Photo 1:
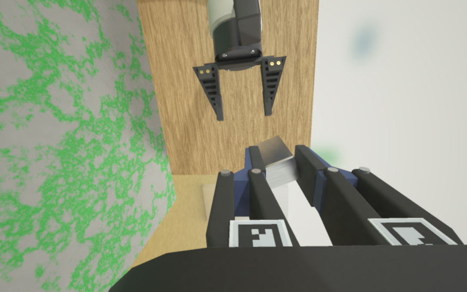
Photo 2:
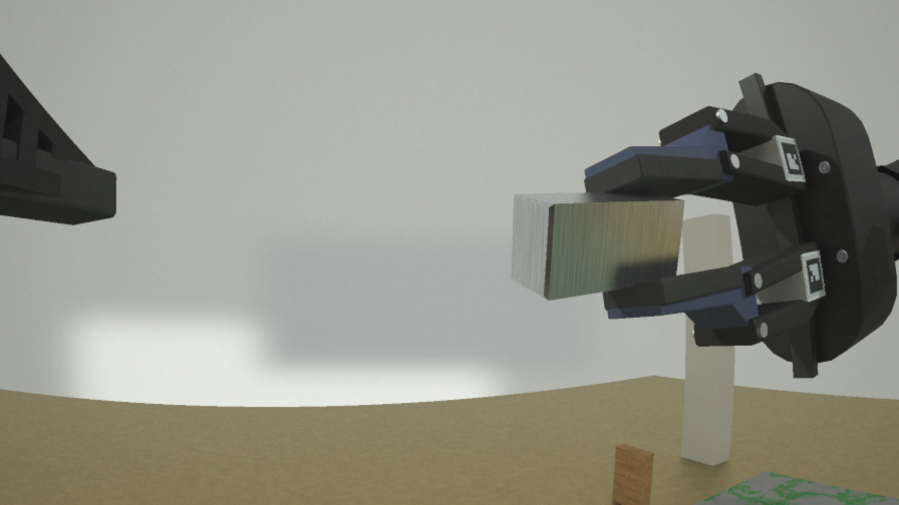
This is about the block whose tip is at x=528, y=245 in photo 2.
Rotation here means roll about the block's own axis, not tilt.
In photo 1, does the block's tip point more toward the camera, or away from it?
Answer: Away

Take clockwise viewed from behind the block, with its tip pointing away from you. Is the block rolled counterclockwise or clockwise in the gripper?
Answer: Counterclockwise
